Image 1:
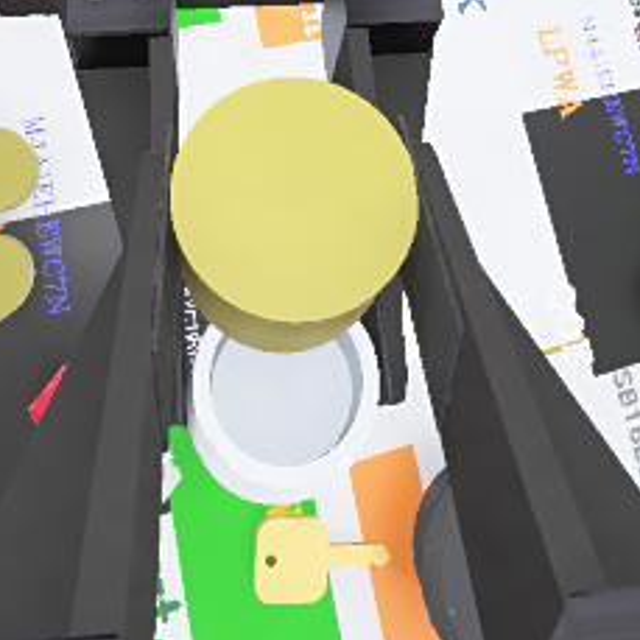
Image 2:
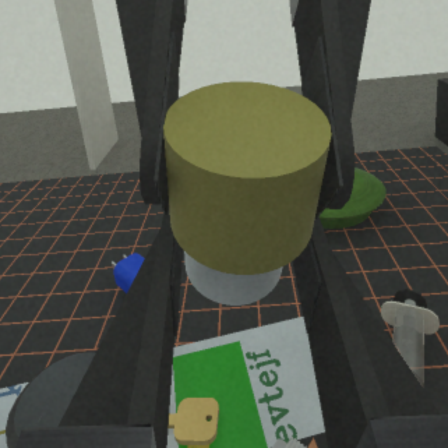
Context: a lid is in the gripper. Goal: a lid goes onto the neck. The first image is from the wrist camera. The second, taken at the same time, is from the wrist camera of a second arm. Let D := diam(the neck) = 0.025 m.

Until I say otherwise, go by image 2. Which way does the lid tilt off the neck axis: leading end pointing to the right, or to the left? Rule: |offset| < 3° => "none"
none

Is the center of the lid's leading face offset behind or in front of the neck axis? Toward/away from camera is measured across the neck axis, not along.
in front

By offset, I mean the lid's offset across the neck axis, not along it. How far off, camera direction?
17.1 mm too close to the camera.

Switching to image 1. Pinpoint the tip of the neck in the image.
x=286, y=377

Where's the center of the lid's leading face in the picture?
x=282, y=241

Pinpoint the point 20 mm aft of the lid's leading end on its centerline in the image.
x=293, y=197

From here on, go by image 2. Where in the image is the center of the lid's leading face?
x=241, y=213

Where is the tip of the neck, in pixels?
x=239, y=168

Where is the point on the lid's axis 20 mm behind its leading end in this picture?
x=246, y=135

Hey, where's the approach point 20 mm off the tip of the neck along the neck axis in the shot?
x=243, y=99

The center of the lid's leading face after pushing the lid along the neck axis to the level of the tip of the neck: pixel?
x=240, y=223

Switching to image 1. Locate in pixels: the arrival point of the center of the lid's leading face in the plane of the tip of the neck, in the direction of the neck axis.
x=281, y=246

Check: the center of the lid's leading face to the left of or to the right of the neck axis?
left
